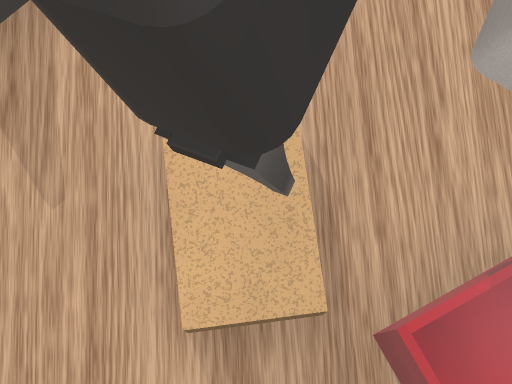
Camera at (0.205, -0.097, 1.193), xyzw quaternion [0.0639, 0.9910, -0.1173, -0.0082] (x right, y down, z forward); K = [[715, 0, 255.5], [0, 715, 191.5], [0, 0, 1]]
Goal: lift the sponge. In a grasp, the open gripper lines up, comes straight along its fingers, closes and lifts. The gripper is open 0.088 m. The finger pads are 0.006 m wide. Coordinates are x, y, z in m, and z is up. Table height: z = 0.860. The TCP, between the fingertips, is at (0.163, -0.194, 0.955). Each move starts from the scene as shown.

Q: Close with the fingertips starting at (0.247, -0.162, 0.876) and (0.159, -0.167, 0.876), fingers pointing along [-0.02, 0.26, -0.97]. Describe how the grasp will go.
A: It's held firmly, and lifts cleanly.

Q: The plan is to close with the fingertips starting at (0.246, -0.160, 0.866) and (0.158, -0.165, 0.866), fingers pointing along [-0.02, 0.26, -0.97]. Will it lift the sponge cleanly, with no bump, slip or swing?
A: Yes.

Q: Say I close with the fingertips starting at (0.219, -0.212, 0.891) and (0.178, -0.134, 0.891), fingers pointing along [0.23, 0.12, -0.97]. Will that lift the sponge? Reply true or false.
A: false
